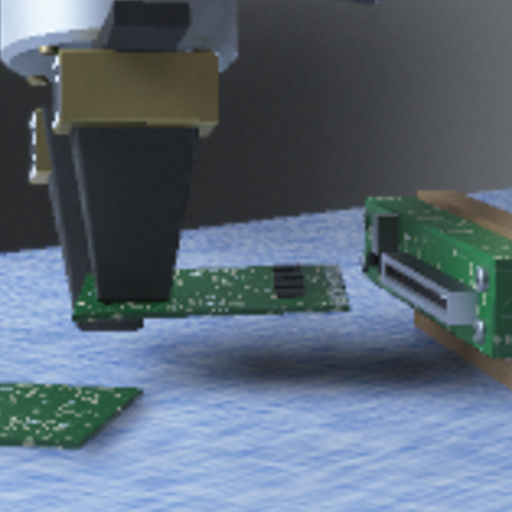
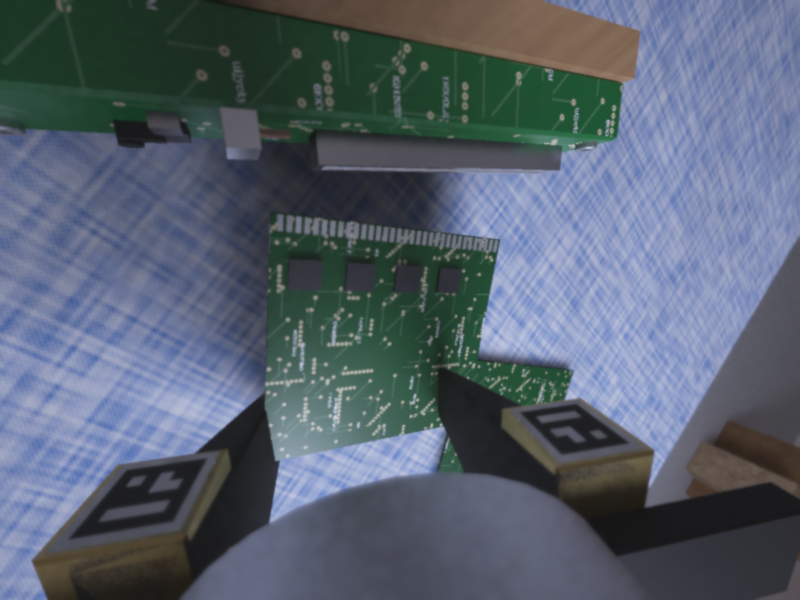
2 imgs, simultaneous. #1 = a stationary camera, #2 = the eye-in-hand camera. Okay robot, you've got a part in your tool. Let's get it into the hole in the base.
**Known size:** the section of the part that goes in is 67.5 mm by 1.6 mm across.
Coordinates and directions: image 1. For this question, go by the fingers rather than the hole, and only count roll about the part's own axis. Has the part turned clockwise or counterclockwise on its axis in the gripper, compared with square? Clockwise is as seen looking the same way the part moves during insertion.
Clockwise
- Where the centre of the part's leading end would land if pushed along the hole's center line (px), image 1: [400, 286]
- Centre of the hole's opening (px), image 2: [451, 170]
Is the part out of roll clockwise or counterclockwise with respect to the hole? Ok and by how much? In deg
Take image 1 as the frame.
Clockwise, 1.1°
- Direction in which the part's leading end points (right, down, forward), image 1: [1.00, -0.03, 0.06]
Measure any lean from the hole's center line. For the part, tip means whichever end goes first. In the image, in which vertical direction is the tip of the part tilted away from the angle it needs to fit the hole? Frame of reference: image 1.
Up
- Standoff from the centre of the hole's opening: 14 mm
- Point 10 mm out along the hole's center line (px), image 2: [451, 209]
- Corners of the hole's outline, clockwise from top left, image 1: [384, 264], [445, 300], [445, 311], [384, 274]
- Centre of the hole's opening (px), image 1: [413, 286]
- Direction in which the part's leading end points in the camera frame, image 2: [0.12, -0.97, -0.23]
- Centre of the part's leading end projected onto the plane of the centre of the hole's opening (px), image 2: [402, 170]
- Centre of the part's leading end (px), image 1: [344, 286]
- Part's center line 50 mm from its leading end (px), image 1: [140, 293]
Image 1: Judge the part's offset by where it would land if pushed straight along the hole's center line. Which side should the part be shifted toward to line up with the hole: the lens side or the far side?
the lens side
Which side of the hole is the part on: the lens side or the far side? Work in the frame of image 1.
the far side
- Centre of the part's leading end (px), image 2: [404, 227]
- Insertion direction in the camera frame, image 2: [-0.05, -0.97, -0.25]
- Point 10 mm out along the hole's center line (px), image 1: [372, 286]
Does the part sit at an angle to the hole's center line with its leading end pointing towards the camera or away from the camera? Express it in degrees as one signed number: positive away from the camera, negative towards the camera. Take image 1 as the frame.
-9.3
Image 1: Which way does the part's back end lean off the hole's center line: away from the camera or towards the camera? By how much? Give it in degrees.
Away, 9.3°
